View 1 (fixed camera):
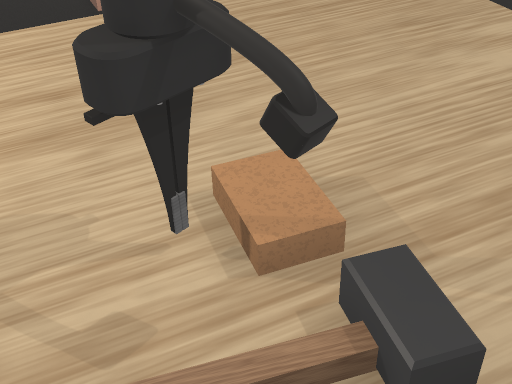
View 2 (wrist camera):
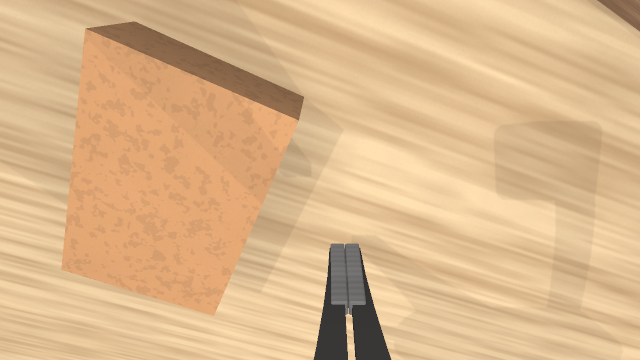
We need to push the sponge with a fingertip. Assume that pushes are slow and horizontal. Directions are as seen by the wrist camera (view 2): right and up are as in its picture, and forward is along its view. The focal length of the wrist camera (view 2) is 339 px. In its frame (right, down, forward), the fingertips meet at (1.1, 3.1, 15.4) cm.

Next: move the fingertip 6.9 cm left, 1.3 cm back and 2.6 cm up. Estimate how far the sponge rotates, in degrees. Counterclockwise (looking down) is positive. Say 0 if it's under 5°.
0

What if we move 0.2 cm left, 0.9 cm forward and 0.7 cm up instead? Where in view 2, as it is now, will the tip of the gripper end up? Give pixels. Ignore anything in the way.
(338, 231)

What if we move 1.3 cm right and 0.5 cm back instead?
(374, 250)
